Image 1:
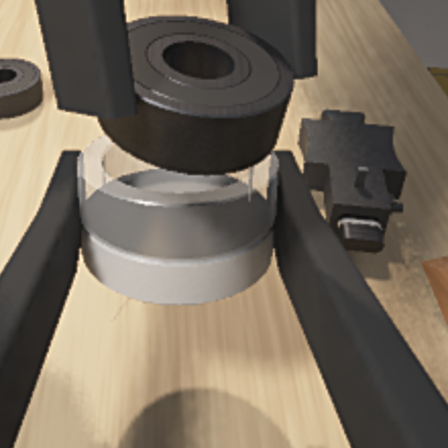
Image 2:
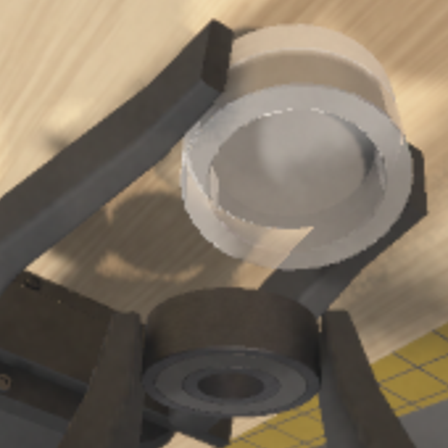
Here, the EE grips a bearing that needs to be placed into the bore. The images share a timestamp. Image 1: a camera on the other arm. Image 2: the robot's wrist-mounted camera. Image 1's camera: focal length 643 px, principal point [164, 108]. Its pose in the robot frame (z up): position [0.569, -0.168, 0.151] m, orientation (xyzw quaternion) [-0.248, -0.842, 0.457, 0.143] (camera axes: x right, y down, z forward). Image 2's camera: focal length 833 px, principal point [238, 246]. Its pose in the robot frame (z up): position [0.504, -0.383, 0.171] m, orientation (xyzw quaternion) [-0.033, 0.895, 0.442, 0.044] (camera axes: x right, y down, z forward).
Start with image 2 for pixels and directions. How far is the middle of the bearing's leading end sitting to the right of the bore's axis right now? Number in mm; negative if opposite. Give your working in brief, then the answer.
Leading end at [232, 329], bore at [296, 186]
Gap along the axis ≈ 18.9 mm
Pushed straight in, it lands at [232, 263]
Its miss has a component of 67.9 px to the left
Scale that way ≈ 4.97 px/mm
Offset = 67.9 / 4.97 = 13.7 mm
Answer: -13.7
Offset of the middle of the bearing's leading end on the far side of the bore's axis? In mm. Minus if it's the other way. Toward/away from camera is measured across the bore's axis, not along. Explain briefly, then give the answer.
Image 2: leading end at [232, 329], bore at [296, 186]
Image 1: leading end at [187, 114], bore at [177, 157]
Let g be the gap along the axis, d the offset away from image 2's camera, and s the offset to the right in image 2
s ≈ -13.6 mm
In image 2 it looks 26.1 mm out along the axis: 0.61 g + 0.79 d + 0.05 s = 26.1
In image 1 it looks 7.6 mm out along the axis: 0.91 g - 0.32 d + 0.26 s = 7.6
Solving: g = 19.0 mm, d = 19.2 mm
Answer: 19.2
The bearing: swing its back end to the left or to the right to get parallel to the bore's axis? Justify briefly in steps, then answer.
Leading end at [232, 329]
10 mm back along its center line: [231, 378]
If it were straight, that would be at [232, 369]
The difference has a component of 2.3 px to the left
At about 5.42 px/mm, that's 2.3 / 5.42 = 0.4 mm
Its back end leans asin(0.4 / 10) = 2° that way, so its leading end points to the right
Answer: Right
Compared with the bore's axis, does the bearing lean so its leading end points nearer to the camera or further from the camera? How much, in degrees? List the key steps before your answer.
If it were straight, the bearing would be seen about 47° from end-on
It's seen about 64° from end-on
Its back end leans 64 - 47 = 17° further from the camera, so its leading end points nearer to the camera
Answer: 17° nearer
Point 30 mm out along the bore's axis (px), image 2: [307, 295]
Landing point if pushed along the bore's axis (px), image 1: [186, 208]
